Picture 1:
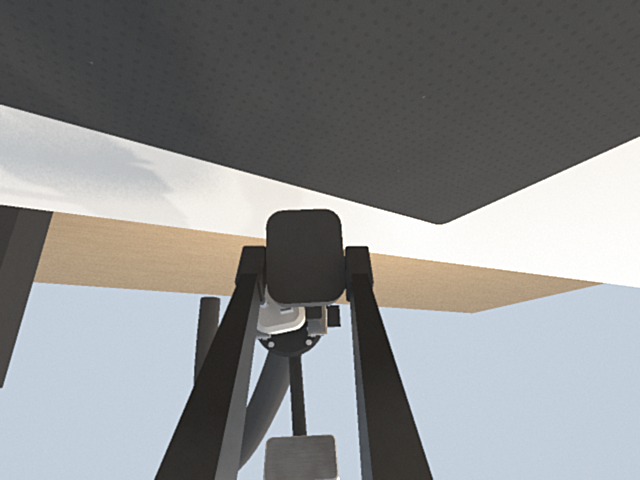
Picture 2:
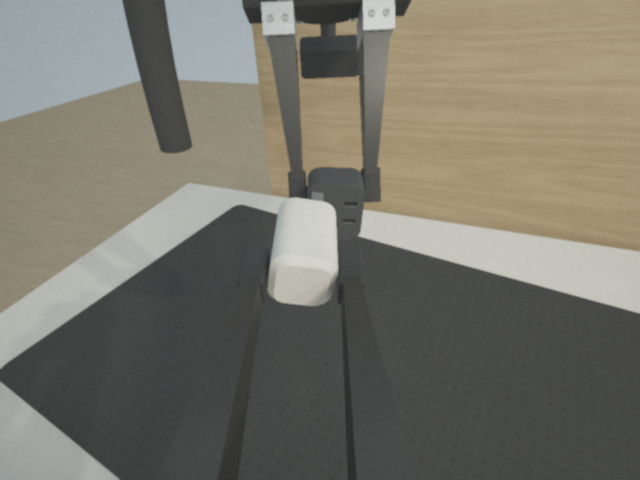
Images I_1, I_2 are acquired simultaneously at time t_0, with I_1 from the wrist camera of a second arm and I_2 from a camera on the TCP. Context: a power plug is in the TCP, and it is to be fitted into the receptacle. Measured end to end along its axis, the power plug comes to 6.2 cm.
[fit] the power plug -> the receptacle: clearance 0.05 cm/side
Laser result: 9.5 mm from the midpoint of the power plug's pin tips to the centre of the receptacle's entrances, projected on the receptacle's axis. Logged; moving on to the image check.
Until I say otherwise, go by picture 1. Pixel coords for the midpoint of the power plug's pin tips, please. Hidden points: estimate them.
(273, 298)
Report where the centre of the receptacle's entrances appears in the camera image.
(313, 264)
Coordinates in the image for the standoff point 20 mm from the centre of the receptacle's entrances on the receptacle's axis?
(312, 271)
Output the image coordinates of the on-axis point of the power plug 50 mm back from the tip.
(280, 307)
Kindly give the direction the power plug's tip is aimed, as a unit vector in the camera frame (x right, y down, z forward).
[0.04, -0.26, -0.96]
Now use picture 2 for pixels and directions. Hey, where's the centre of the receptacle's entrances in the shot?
(341, 212)
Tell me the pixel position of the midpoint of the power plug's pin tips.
(306, 201)
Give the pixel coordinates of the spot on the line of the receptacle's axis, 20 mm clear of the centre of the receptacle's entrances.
(342, 234)
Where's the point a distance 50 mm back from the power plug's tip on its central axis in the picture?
(302, 266)
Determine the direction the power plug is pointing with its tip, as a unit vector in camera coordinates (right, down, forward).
[0.01, -0.66, 0.75]
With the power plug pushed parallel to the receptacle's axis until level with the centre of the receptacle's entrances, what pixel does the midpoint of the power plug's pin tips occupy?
(307, 191)
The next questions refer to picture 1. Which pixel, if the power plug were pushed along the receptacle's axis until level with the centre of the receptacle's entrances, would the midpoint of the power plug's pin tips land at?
(271, 296)
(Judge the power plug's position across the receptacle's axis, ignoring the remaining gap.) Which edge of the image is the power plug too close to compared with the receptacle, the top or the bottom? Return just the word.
bottom
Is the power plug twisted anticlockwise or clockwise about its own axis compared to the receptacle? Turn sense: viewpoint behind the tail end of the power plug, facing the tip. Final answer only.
Clockwise
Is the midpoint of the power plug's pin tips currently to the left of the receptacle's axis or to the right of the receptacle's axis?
Left
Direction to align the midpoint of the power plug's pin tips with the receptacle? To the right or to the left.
Right
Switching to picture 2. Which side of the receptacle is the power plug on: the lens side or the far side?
the lens side
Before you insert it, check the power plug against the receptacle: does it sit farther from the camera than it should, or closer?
Closer
